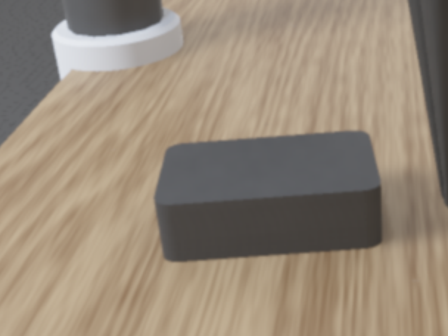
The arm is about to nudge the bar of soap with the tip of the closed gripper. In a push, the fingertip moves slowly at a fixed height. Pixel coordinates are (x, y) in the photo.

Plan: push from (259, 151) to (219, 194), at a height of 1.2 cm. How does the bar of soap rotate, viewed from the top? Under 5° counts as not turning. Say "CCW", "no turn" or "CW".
CCW
